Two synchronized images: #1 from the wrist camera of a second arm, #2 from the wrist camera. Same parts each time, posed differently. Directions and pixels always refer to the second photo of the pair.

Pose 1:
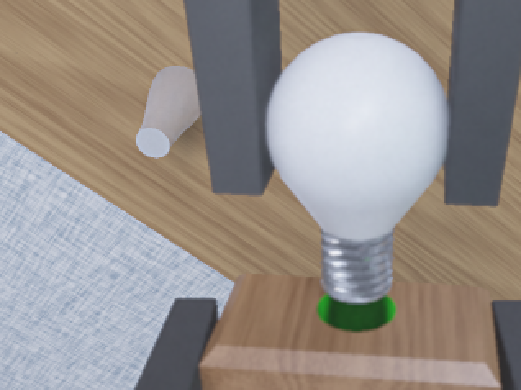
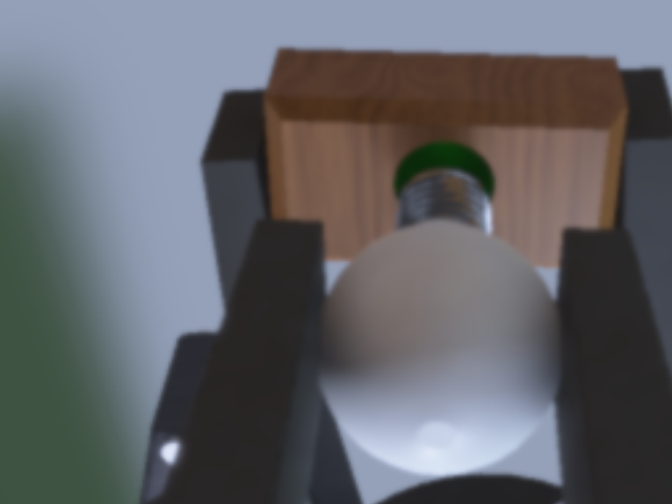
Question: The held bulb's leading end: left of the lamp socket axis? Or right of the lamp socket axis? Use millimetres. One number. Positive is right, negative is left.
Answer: 0.0
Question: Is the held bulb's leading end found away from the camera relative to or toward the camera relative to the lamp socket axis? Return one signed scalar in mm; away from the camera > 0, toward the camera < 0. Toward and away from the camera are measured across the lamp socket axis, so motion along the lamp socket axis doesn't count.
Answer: 0.0
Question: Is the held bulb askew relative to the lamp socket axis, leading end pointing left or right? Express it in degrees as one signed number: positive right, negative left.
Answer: 0
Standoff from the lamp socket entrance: 4.8 mm

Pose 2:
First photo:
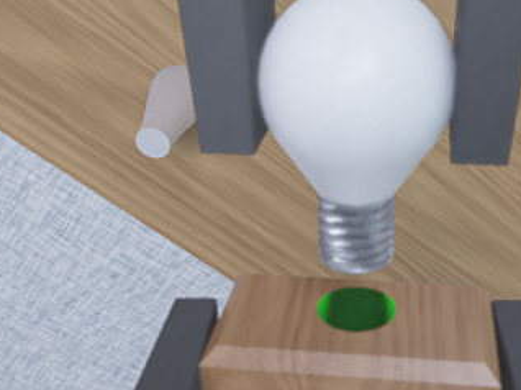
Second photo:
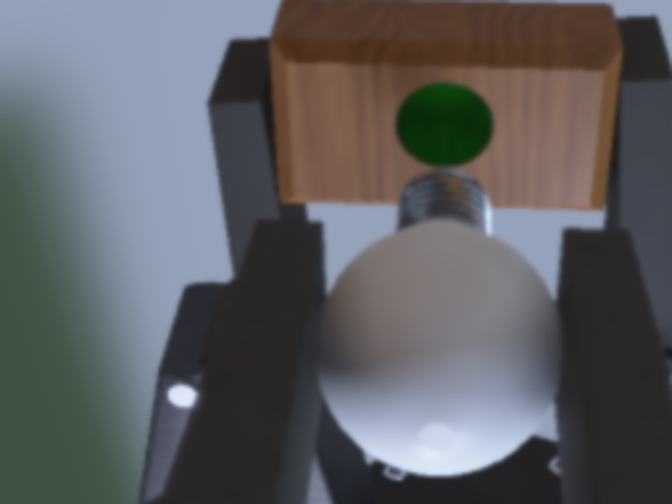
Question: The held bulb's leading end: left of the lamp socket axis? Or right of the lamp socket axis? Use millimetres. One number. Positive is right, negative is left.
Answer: +0.2
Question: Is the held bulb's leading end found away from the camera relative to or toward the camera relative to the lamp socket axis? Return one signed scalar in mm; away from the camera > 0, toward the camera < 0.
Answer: +4.0
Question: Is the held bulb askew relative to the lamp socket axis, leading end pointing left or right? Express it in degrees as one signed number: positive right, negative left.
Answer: 0
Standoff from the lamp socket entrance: 12.9 mm

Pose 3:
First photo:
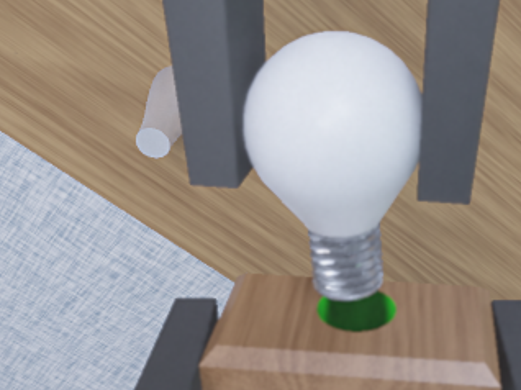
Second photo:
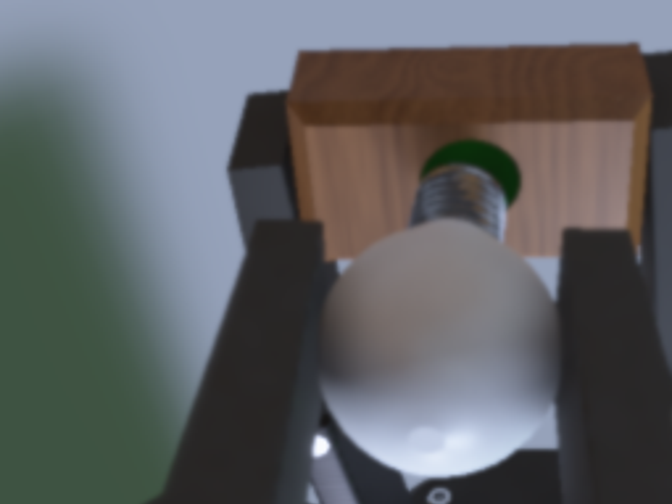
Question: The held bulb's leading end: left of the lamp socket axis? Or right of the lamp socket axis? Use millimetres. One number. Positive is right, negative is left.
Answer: -1.4
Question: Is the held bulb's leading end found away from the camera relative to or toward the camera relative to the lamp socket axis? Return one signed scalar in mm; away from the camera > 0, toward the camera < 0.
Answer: -0.5
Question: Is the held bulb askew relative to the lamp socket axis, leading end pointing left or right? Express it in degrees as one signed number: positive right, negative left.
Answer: +4
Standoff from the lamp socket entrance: 4.8 mm

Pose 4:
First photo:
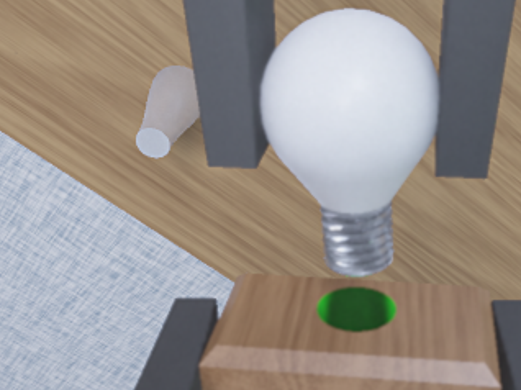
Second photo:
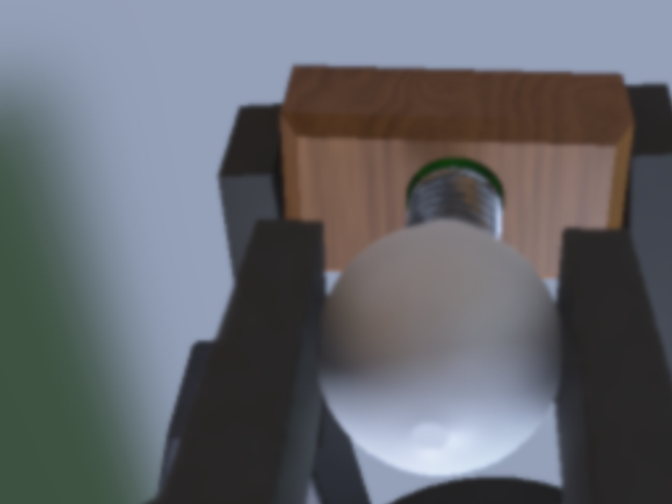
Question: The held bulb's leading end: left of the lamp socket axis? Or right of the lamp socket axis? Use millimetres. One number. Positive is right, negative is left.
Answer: 0.0
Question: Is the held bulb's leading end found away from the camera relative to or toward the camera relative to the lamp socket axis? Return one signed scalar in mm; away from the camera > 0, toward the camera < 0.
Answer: -4.1
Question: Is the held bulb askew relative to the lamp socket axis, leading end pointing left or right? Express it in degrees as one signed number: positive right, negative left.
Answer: +3
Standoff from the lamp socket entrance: 7.3 mm

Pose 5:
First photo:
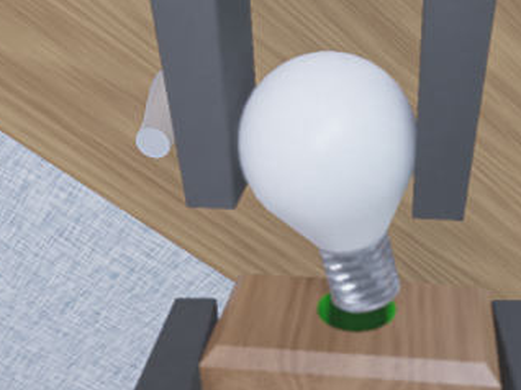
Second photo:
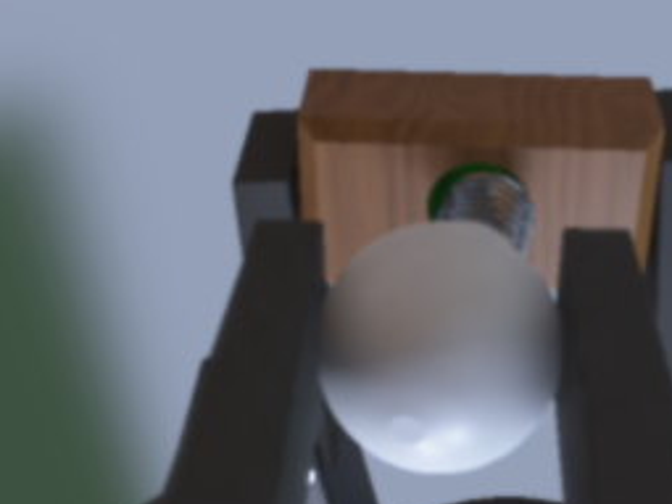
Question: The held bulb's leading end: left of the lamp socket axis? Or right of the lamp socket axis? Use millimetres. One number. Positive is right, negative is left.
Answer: +1.7
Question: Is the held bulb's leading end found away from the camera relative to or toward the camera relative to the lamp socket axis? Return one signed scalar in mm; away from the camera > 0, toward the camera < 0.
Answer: -1.1
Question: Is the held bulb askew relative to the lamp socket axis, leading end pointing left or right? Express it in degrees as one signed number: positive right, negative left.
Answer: +13
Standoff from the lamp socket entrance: 2.4 mm
